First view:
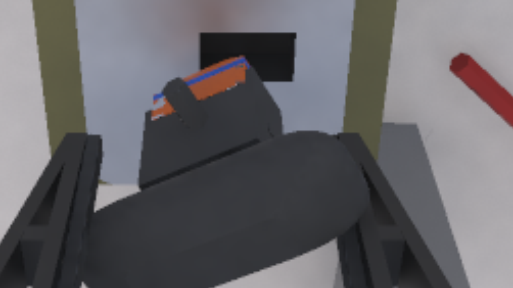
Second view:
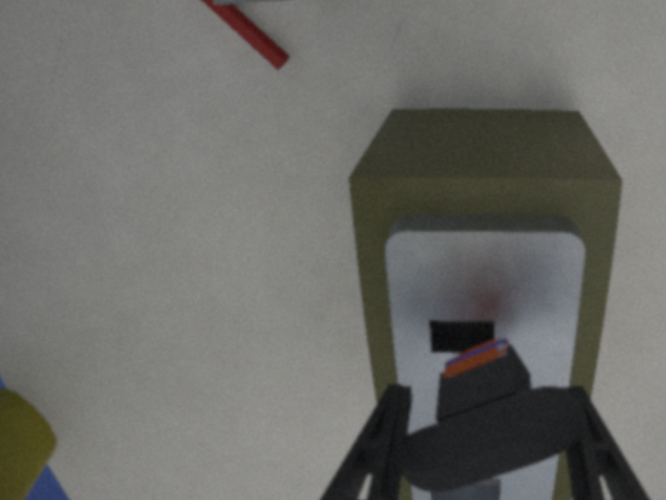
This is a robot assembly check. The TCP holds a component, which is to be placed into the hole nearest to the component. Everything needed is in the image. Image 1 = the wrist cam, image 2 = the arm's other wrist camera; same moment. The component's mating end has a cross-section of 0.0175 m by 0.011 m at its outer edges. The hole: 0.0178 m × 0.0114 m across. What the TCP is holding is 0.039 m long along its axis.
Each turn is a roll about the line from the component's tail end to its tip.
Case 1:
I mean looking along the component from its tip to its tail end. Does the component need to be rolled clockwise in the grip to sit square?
No
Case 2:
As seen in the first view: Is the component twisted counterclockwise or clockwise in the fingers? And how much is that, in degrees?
28 deg counterclockwise
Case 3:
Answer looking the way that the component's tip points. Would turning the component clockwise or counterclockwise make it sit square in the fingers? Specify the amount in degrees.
28 deg clockwise
